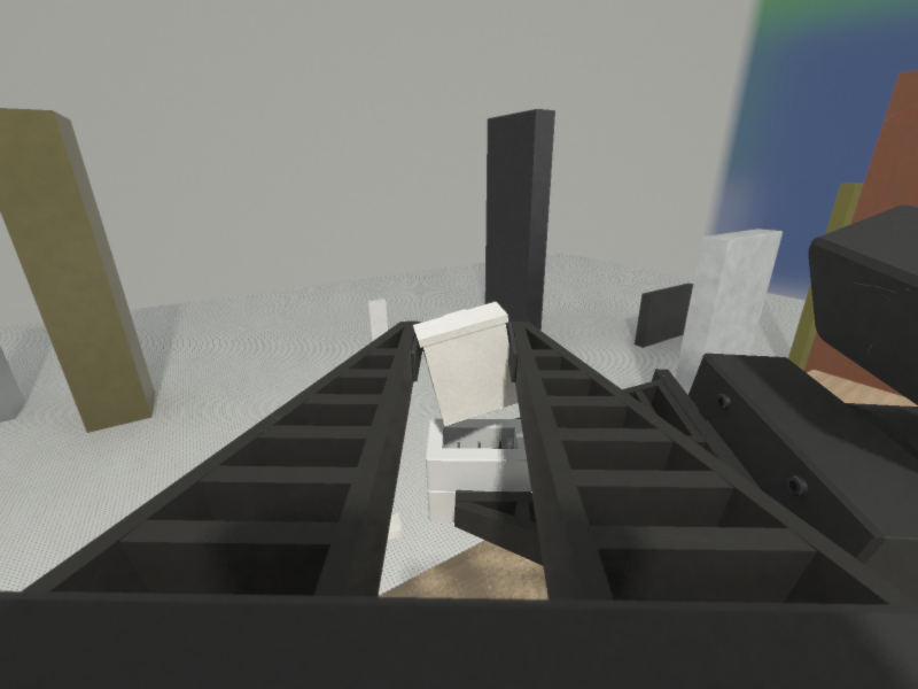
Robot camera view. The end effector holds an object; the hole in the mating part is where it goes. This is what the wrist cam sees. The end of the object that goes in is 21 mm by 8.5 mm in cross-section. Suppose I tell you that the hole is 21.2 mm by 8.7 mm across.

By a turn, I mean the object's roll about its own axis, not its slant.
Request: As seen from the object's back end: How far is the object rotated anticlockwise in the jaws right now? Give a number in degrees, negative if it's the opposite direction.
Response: 15
